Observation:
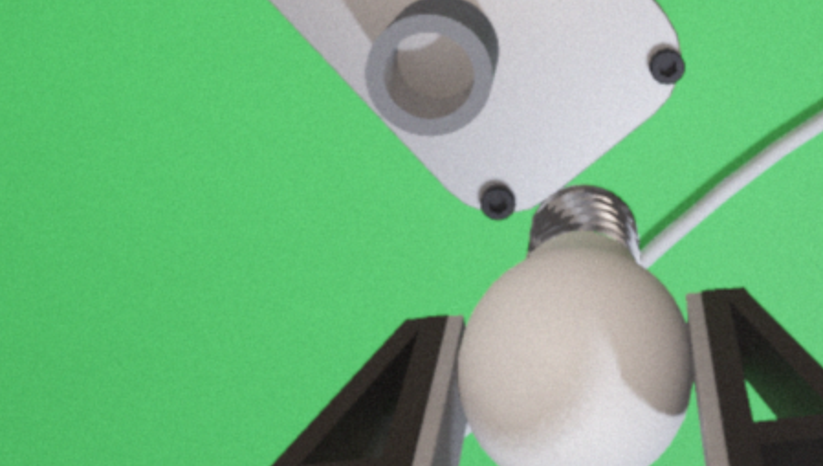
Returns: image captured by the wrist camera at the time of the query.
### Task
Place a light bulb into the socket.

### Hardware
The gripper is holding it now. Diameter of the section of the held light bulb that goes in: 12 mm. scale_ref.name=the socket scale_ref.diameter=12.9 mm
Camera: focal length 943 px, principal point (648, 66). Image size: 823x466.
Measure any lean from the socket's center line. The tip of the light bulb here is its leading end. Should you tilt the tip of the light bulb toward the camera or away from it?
away
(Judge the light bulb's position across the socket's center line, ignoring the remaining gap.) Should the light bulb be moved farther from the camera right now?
No
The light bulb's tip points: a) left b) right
b
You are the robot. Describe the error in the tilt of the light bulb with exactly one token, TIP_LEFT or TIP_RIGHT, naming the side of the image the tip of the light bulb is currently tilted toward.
TIP_RIGHT
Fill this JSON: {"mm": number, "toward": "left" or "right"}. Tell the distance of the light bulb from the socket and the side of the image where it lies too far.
{"mm": 22.5, "toward": "right"}
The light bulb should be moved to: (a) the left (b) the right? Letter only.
a
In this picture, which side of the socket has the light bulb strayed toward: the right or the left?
It has strayed toward the right.
